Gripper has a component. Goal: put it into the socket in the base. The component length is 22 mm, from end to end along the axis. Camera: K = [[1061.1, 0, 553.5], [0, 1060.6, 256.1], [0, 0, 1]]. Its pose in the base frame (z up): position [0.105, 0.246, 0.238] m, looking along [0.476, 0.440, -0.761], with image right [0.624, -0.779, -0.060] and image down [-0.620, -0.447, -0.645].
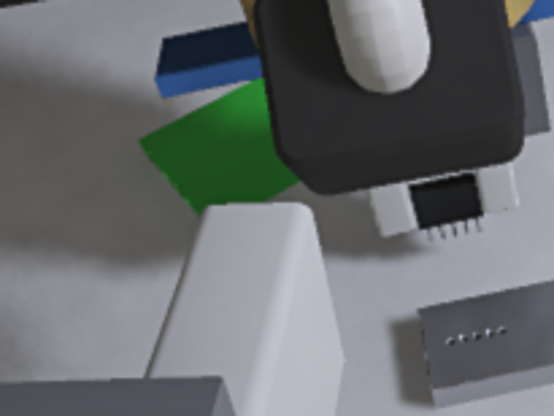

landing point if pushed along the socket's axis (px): [457, 243]

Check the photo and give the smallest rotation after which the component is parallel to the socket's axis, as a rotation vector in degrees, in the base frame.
[2, 2, 0]

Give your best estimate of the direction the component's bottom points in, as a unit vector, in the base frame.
[0.03, -0.03, -1.00]
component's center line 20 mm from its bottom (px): [443, 187]
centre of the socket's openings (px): [476, 336]

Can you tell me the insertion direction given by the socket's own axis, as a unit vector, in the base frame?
[0.00, 0.00, -1.00]
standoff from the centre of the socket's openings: 0.4 cm

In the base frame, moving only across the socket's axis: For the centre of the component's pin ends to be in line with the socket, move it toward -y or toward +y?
-y

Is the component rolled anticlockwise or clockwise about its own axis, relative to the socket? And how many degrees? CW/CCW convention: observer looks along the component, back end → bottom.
clockwise, 1°
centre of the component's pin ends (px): [455, 235]
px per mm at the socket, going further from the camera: 3.0
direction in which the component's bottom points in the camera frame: [0.10, 0.64, 0.76]
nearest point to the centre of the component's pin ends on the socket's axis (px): [475, 328]

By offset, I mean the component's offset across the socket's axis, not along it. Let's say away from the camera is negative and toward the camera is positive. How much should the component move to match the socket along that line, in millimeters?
+34 mm

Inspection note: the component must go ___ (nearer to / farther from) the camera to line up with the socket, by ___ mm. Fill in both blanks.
Nearer to, 34 mm
